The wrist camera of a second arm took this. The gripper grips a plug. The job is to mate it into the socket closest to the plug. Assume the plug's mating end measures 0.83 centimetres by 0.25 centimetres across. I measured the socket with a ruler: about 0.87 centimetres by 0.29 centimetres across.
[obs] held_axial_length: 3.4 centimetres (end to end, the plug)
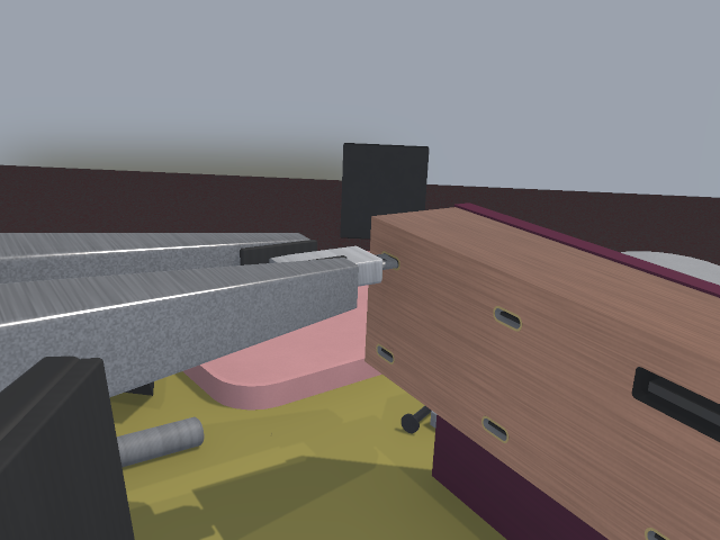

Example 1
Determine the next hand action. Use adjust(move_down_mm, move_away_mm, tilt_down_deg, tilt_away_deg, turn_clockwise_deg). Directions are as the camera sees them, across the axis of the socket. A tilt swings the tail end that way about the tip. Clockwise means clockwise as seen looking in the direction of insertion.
adjust(0.0, 0.0, 0, 0, 0)
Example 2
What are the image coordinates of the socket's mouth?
(390, 260)
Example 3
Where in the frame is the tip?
(390, 260)
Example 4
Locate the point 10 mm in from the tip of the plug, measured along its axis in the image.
(360, 265)
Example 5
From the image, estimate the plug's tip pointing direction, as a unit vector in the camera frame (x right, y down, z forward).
[0.85, -0.13, 0.52]
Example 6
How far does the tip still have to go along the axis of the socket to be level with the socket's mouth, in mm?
0.1 mm
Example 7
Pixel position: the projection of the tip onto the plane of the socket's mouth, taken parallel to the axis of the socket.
(390, 260)
